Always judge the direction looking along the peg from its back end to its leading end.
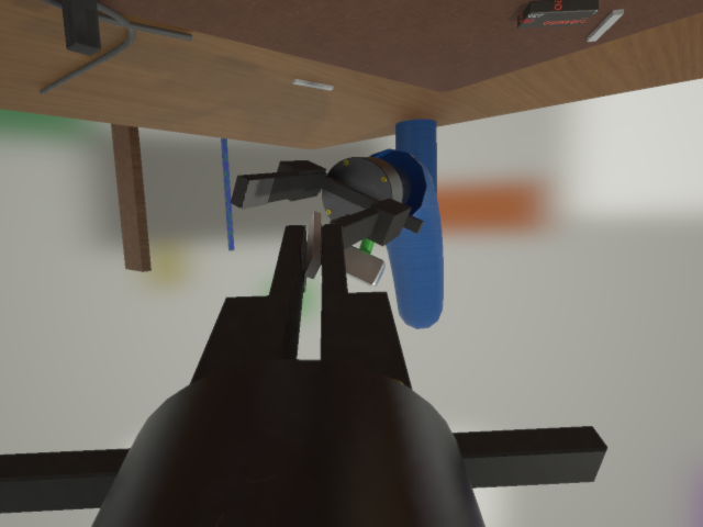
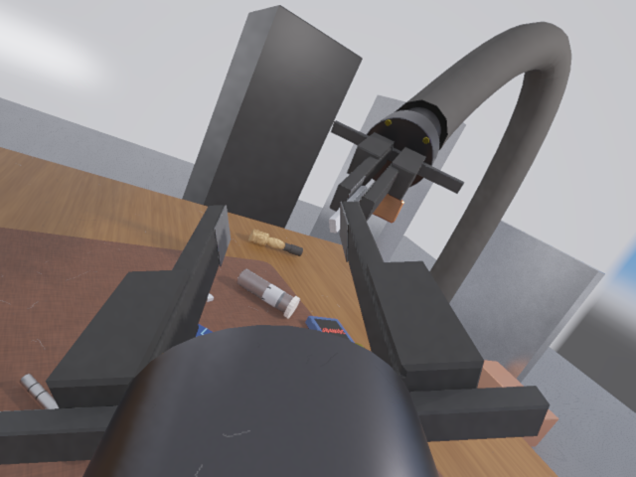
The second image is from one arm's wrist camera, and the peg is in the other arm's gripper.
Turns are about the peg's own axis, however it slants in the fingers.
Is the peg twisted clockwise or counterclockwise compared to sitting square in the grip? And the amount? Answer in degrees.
clockwise, 26°
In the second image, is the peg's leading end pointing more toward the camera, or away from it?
toward
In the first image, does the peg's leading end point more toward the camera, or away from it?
away
